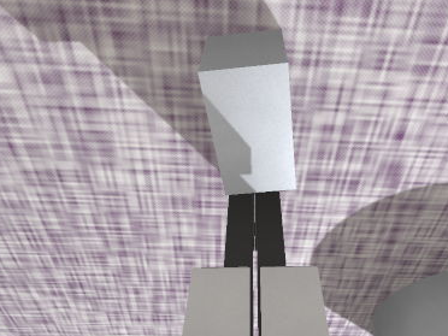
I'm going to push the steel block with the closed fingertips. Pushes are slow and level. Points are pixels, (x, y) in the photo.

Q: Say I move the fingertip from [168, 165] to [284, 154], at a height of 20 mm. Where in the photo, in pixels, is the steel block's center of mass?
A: [252, 114]

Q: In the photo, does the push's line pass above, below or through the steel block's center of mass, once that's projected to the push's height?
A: Below it

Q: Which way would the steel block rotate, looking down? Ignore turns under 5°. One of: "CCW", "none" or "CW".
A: CCW
